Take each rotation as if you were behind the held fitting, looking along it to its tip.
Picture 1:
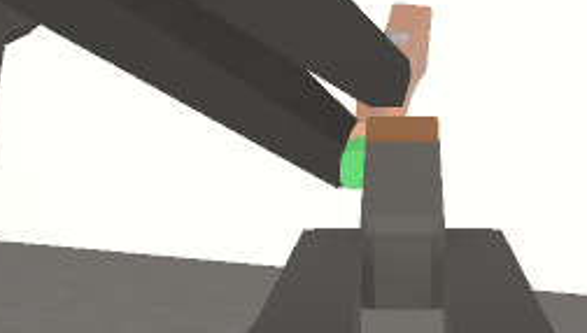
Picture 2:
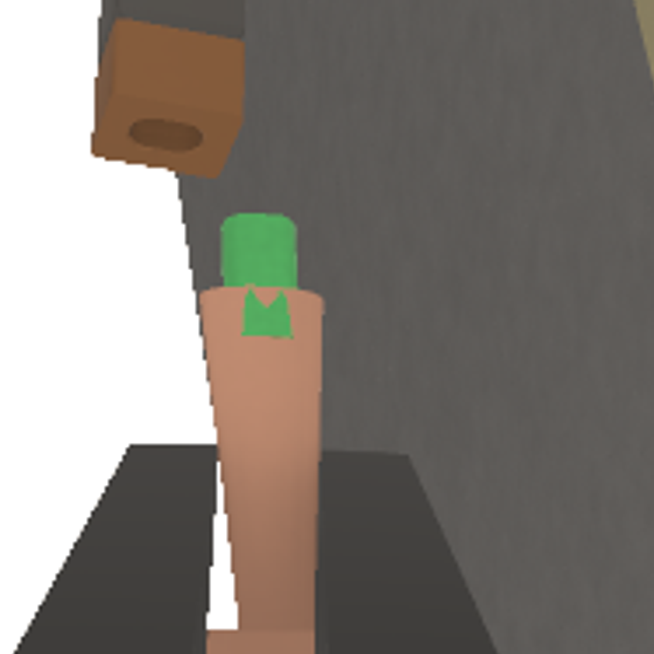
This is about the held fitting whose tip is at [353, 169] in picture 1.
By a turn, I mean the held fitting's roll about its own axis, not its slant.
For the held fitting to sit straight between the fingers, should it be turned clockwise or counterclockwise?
counterclockwise
